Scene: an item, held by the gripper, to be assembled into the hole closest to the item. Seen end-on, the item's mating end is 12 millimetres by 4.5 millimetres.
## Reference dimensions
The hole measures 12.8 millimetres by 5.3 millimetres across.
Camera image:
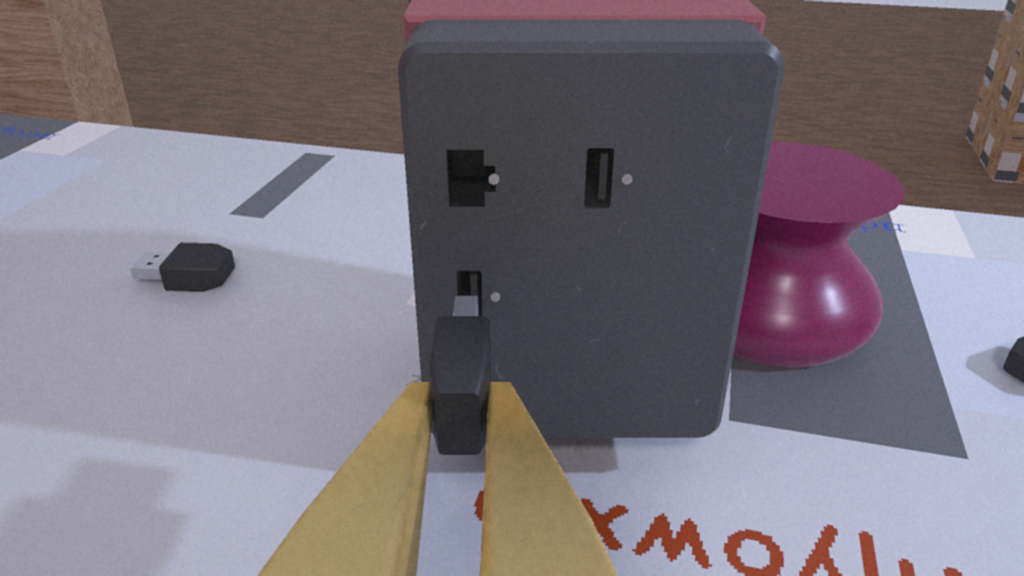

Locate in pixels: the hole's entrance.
[469, 296]
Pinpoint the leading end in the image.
[467, 320]
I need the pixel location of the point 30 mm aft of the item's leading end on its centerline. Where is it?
[458, 418]
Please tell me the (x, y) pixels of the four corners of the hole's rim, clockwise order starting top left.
[456, 270], [481, 270], [482, 321], [458, 321]
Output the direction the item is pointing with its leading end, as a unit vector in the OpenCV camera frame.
[0.00, -0.53, 0.85]
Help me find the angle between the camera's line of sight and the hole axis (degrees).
32°
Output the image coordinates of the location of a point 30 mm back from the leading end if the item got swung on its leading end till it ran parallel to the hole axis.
[458, 418]
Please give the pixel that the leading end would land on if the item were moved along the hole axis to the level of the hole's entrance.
[469, 296]
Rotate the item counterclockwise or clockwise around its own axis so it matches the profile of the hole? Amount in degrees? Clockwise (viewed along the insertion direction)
0°
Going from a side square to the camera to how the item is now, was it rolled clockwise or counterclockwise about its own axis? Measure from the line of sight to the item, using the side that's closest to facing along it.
Counterclockwise
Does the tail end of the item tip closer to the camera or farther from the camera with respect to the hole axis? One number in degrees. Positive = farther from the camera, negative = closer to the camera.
0
